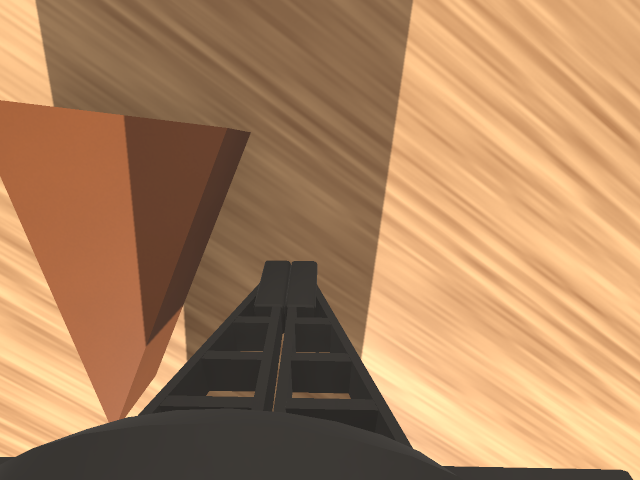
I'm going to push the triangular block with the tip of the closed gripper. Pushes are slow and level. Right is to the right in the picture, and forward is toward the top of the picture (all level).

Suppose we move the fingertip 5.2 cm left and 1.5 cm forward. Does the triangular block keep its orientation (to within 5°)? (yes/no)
yes

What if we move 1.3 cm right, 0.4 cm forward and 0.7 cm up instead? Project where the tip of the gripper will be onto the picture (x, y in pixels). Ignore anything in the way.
(330, 269)

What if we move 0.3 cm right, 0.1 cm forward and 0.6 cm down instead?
(300, 266)
